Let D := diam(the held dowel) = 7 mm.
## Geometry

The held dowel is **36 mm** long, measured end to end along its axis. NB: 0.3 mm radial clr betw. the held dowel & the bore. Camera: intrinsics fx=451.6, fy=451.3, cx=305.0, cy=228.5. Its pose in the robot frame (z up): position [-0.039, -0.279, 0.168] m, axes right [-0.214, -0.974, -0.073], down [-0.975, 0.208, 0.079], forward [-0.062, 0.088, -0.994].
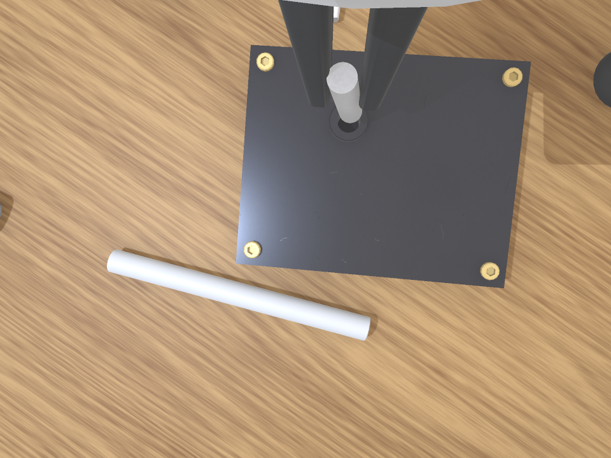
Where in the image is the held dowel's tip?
x=350, y=111

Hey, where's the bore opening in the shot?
x=348, y=120

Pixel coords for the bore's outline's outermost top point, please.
x=348, y=109

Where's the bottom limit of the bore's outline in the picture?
x=348, y=132

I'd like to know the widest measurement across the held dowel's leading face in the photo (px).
24

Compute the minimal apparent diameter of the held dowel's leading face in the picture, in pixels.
23

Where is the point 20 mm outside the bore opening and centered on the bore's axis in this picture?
x=350, y=109

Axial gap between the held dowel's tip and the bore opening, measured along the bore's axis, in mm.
Unclear from nearly end-on: roughly 7 to 23 mm. A side view would settle it.

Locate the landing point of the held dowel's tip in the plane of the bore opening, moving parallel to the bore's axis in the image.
x=349, y=117

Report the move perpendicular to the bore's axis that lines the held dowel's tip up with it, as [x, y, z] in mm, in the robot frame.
[-1.0, 0.5, 0.0]

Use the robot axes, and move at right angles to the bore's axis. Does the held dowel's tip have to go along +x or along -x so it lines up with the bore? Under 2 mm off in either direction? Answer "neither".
neither

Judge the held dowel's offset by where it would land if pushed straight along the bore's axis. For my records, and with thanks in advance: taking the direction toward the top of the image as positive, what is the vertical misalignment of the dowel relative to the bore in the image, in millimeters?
+1.1 mm

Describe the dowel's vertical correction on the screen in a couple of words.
Move it down

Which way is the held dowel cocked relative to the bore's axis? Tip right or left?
Right

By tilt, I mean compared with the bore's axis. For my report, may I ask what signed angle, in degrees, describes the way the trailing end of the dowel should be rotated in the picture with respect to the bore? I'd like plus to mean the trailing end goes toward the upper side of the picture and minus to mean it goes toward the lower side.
-2°

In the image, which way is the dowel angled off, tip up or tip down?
Tip down

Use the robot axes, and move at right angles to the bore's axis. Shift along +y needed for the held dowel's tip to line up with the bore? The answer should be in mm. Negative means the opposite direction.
0.5

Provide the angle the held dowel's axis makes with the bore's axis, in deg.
5
